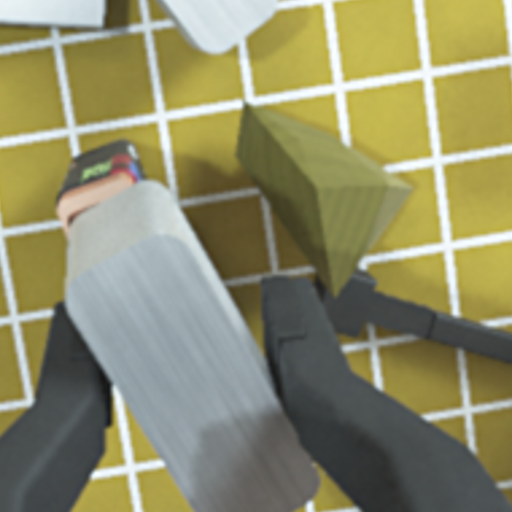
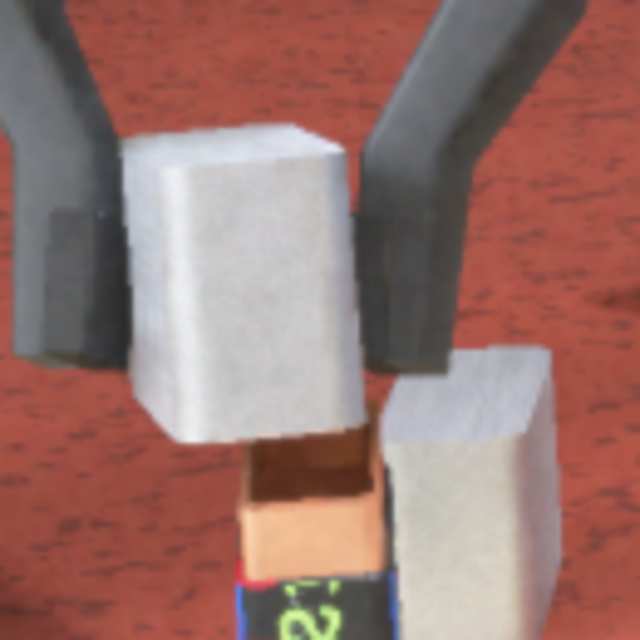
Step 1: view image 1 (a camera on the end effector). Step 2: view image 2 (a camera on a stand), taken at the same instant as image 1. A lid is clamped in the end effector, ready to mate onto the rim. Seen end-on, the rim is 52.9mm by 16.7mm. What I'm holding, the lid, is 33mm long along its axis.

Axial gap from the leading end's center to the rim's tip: 5.1 mm
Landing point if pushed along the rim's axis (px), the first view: (175, 307)
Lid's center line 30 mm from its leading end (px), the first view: (196, 387)

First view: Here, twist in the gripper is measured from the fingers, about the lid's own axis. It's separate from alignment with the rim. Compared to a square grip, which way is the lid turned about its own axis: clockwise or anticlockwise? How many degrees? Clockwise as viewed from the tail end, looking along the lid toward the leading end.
Anticlockwise, 23.3°
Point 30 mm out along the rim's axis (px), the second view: (296, 212)

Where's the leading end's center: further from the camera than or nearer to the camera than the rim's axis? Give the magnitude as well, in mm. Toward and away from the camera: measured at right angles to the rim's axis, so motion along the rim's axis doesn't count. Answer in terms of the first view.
Further, 1.9 mm
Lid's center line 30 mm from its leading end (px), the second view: (227, 166)
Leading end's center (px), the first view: (177, 315)

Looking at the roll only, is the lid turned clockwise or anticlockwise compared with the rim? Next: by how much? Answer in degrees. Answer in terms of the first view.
Anticlockwise, 8.7°
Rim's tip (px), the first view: (135, 303)

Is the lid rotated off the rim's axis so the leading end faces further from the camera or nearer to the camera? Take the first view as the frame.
Nearer

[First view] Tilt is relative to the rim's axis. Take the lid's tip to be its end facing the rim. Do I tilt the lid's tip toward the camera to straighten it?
No.
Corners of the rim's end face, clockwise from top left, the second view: (247, 406), (379, 397), (382, 501), (238, 512)
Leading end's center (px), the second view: (245, 409)
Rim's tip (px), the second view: (312, 452)
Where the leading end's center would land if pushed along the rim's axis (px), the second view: (248, 449)
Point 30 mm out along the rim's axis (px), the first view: (137, 356)

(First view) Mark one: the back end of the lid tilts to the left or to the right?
right

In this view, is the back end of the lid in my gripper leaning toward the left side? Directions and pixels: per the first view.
No

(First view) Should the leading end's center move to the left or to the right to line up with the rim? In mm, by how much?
Left, 8.5 mm

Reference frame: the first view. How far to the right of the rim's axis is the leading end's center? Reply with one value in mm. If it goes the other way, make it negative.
8.5
